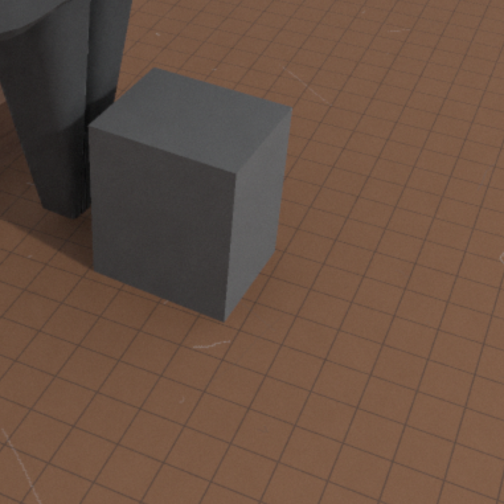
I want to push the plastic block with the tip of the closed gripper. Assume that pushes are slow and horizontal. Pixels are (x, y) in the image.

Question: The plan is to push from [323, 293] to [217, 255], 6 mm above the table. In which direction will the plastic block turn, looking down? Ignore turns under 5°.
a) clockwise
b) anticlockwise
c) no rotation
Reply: c
